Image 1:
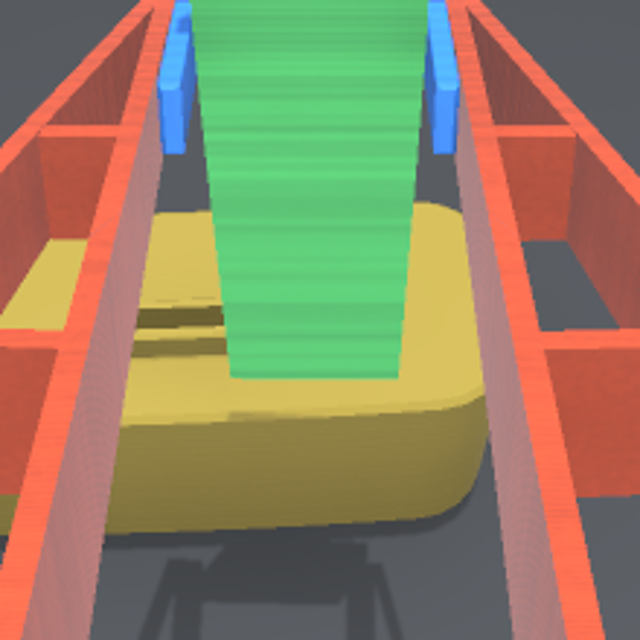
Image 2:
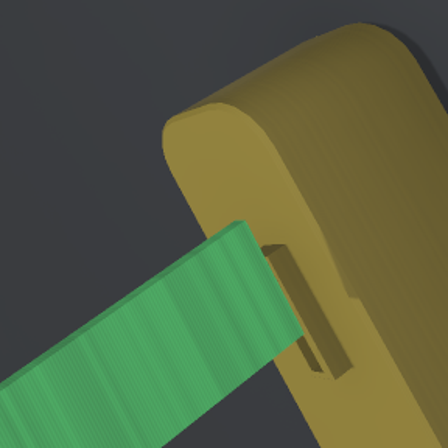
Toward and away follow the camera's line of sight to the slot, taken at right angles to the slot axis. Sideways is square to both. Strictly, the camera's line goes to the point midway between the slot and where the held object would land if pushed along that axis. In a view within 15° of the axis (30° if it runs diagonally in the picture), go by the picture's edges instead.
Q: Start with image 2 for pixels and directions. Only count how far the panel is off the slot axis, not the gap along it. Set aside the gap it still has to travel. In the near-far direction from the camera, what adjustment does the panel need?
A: Move it farther from the camera.
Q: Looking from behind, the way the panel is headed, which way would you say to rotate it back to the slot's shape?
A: Counterclockwise.
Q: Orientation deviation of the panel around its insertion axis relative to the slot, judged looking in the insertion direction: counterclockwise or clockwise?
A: clockwise
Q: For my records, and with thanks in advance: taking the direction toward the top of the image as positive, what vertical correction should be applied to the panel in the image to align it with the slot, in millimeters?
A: -7.8 mm
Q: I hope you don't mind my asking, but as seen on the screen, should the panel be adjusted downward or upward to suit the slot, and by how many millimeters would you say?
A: Downward, 7.8 mm
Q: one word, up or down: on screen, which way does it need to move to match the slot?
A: down
